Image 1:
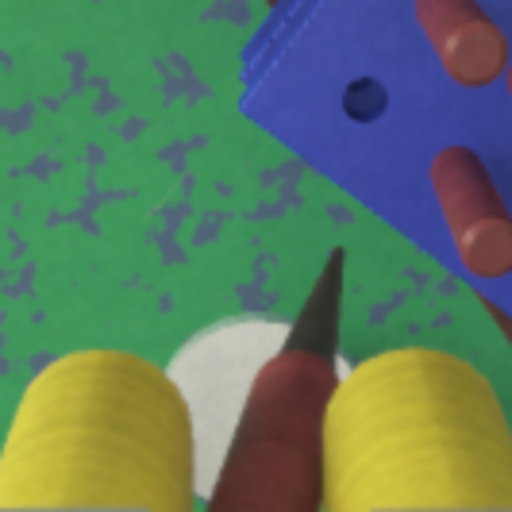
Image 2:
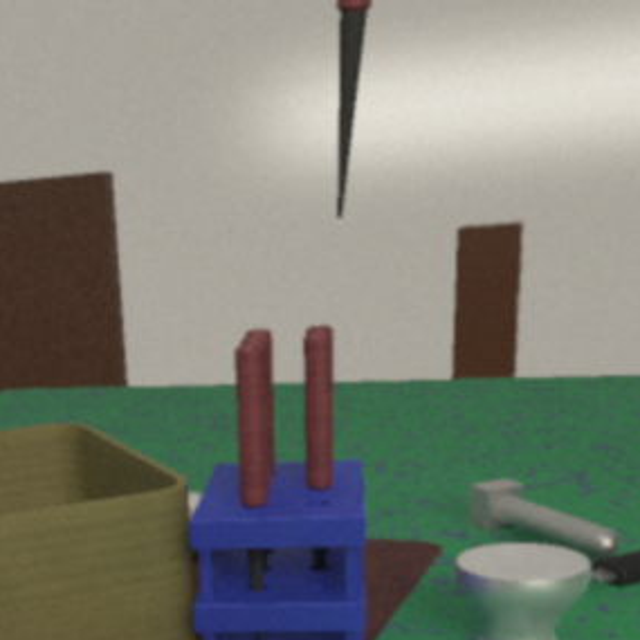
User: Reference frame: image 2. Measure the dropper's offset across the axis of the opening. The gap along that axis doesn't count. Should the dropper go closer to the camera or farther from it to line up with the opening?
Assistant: Farther
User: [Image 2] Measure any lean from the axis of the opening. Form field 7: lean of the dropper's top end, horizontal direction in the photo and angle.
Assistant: Right, 4°
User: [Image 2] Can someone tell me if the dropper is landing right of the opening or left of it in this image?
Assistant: It's landing right of it.
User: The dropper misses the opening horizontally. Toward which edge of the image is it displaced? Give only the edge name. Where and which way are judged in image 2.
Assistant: right
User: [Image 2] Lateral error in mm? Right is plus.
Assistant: 5.7 mm
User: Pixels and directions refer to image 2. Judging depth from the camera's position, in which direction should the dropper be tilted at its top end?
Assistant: Away from the camera's position
